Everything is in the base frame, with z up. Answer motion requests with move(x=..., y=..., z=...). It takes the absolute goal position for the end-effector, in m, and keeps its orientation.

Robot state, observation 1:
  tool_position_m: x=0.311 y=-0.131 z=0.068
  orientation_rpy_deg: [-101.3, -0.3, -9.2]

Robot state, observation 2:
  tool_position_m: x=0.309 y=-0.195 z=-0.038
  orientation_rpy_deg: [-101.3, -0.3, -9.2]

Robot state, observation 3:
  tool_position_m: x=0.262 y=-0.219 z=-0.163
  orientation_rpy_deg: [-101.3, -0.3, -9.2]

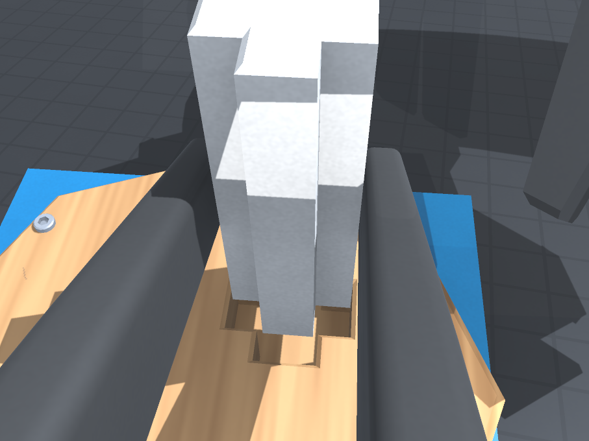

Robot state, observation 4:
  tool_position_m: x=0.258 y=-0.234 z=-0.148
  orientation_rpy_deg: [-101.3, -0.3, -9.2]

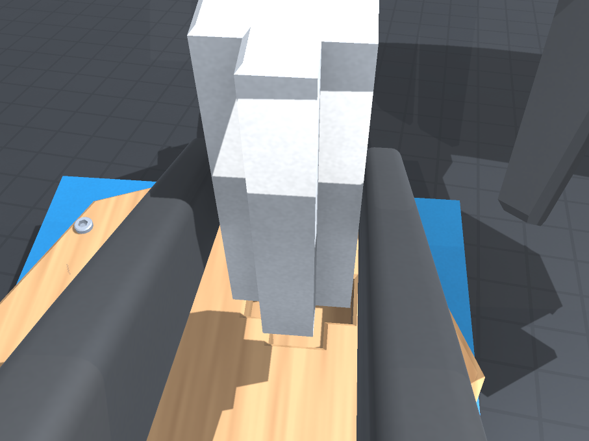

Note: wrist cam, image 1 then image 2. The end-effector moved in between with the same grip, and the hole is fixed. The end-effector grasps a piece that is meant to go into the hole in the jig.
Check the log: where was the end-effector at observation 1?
x=0.311 y=-0.131 z=0.068
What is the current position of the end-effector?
x=0.258 y=-0.234 z=-0.148
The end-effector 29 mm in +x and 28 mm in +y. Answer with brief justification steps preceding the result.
Now at x=0.258 y=-0.234 z=-0.148
Move by x=0.029 y=0.028 z=0.000
x: 0.258 + 0.029 = 0.287
y: -0.234 + 0.028 = -0.206
z: -0.148 + 0.000 = -0.148
Final answer: move(x=0.287, y=-0.206, z=-0.148)
